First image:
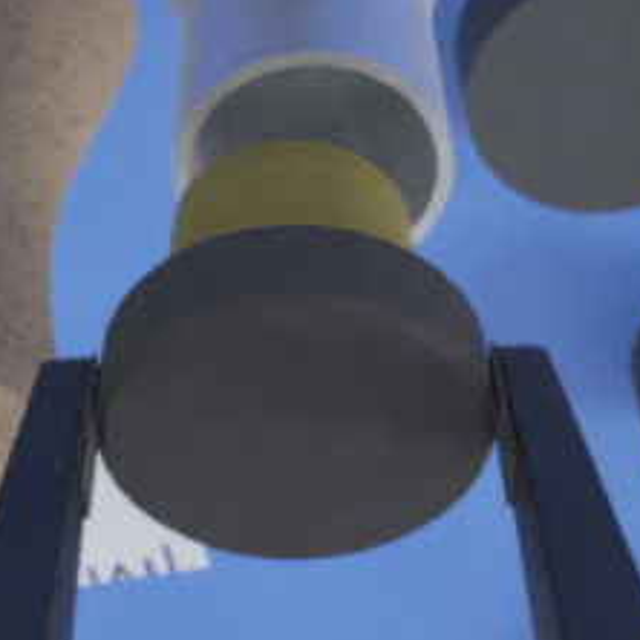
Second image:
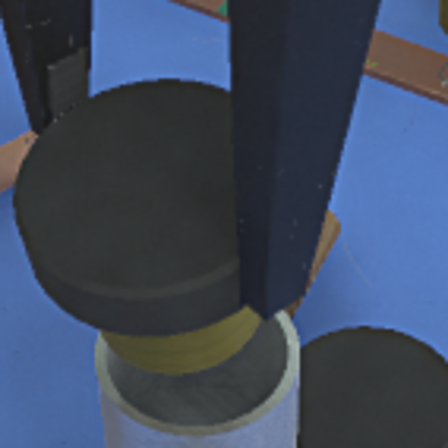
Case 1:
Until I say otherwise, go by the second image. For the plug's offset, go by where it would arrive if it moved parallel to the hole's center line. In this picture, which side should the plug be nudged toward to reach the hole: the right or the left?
It should be nudged toward the right.
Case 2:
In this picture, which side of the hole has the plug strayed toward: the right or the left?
It has strayed toward the left.
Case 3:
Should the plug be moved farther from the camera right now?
No
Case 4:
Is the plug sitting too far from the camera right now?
Yes
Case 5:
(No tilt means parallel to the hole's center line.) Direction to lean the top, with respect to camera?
Away from the camera.
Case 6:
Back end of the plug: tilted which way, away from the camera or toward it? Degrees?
Toward the camera, 4.0°
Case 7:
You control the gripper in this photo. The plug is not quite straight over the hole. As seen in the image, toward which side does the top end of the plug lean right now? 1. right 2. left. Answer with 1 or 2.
2
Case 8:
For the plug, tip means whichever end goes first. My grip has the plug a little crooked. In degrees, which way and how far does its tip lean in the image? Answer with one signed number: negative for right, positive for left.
-5.5°
